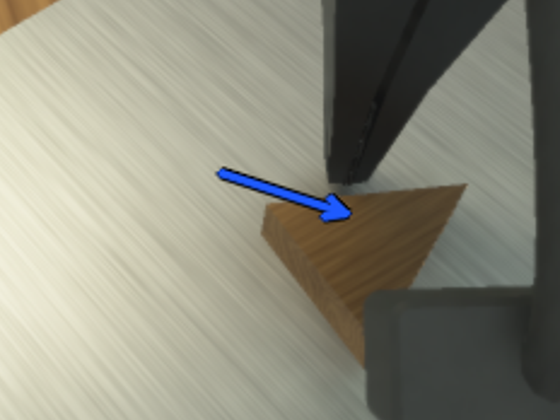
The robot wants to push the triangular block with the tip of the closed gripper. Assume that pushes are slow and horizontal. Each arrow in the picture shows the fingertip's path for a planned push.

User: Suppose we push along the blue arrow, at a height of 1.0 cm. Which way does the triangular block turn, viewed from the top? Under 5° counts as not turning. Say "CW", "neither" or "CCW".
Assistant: neither
